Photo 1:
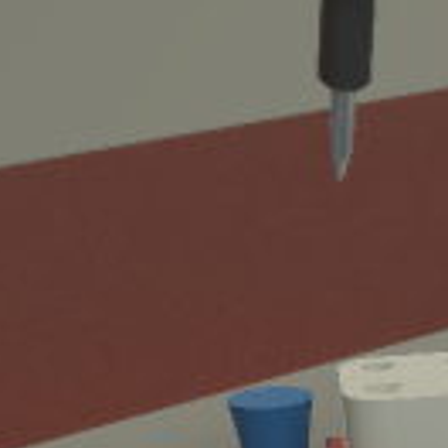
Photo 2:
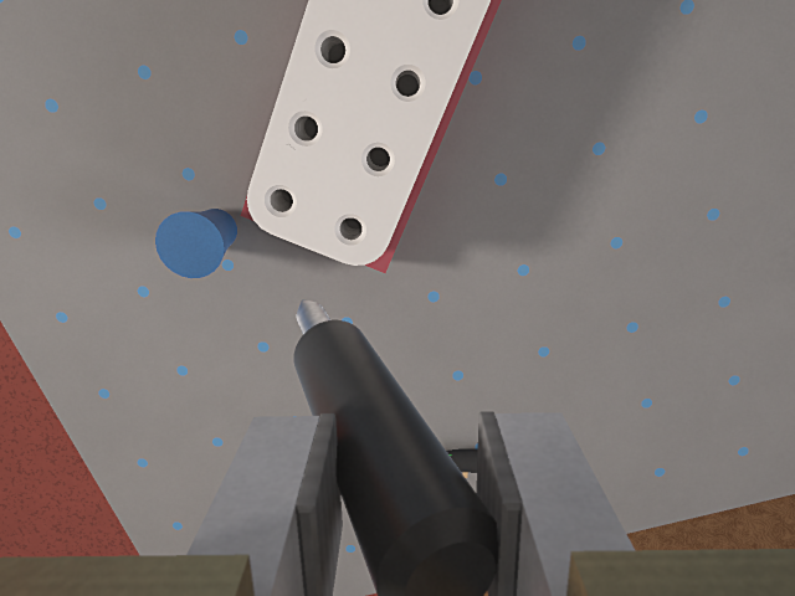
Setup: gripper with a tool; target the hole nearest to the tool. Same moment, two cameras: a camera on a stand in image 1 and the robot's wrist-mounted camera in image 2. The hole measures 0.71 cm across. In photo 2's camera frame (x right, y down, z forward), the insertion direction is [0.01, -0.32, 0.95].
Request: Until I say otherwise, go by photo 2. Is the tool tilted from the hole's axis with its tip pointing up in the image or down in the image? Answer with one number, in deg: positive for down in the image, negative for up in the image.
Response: -1

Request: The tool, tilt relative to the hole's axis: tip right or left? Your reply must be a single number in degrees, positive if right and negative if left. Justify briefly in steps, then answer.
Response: Tip at (303, 301)
50 mm back along its center line: (366, 421)
If it were straight, that would be at (237, 426)
The difference has a component of 124.9 px right
At about 7.43 px/mm, that's 124.9 / 7.43 = 16.8 mm
Its rear end leans asin(16.8 / 50) = 20° that way, so its tip points left
=> -20

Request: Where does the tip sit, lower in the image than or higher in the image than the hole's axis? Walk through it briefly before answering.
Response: Tip at (303, 301), hole at (350, 229)
Gap along the axis ≈ 53.9 mm
Pushed straight in, it lands at (333, 244)
Its miss has a component of 14.9 px down in the image
Scale that way ≈ 3.13 px/mm
Offset = 14.9 / 3.13 = 4.8 mm
=> Lower

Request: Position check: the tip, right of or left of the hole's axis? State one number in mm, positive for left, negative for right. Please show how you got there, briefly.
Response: Tip at (303, 301), hole at (350, 229)
Gap along the axis ≈ 53.9 mm
Pushed straight in, it lands at (333, 244)
Its miss has a component of 17.9 px left
Scale that way ≈ 3.18 px/mm
Offset = 17.9 / 3.18 = 5.6 mm
=> 5.6
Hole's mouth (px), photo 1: (384, 387)
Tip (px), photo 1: (339, 179)
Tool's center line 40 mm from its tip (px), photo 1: (346, 33)
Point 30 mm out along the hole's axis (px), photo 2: (340, 253)
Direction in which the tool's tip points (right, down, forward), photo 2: [-0.33, -0.32, 0.89]
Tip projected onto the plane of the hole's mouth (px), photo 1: (358, 386)
